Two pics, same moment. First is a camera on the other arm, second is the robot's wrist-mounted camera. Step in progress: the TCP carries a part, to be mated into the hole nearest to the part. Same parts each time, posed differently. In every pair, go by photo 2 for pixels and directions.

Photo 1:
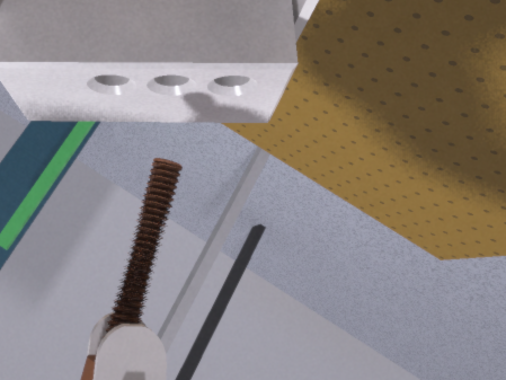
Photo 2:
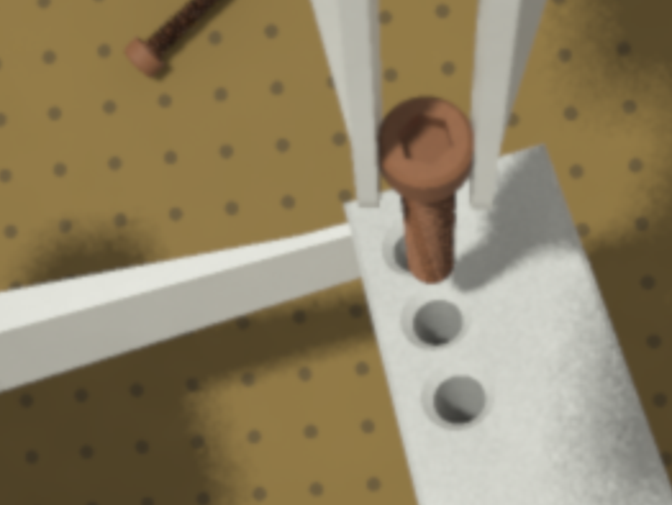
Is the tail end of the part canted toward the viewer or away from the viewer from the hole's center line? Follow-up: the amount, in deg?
15° toward

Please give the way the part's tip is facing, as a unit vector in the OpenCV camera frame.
[0.03, 0.29, 0.96]

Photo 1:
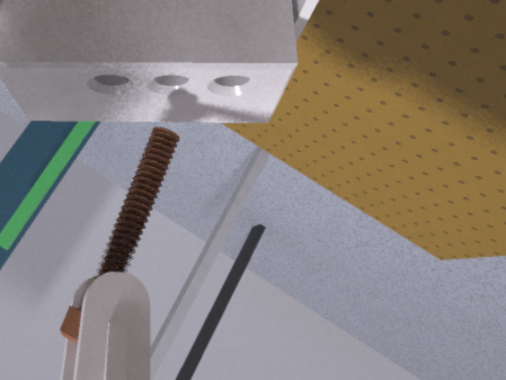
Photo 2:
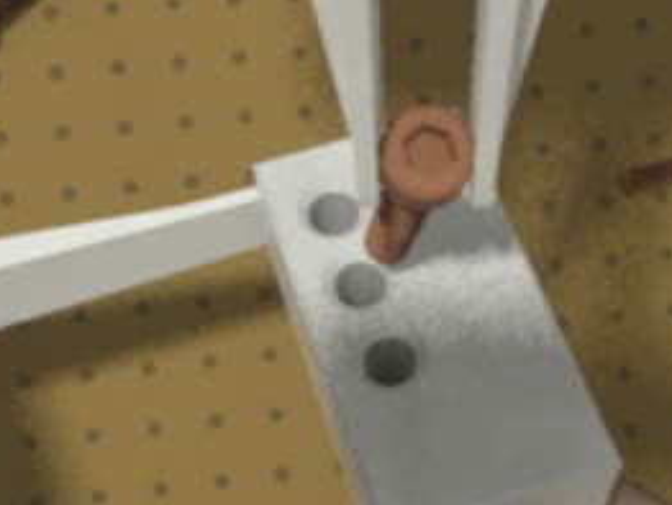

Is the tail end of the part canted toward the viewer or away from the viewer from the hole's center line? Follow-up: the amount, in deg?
19° toward

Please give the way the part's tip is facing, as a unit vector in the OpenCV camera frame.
[-0.12, 0.20, 0.97]

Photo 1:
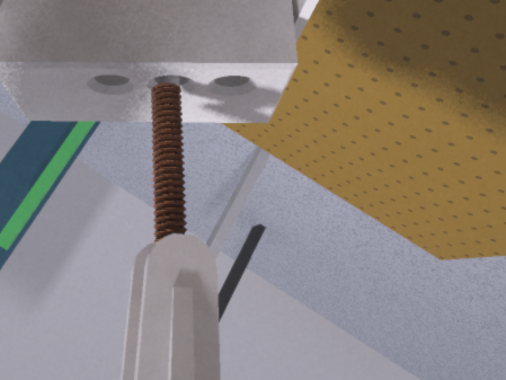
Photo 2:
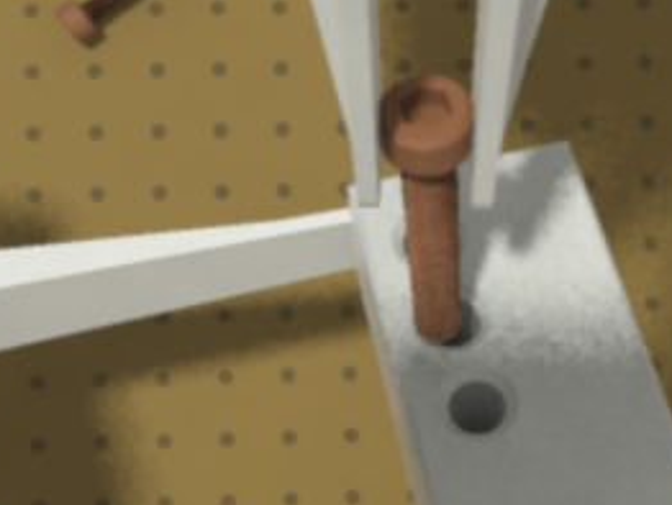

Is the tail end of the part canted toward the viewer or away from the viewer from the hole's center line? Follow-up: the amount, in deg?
2° away

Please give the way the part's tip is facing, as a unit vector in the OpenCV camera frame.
[0.05, 0.54, 0.84]
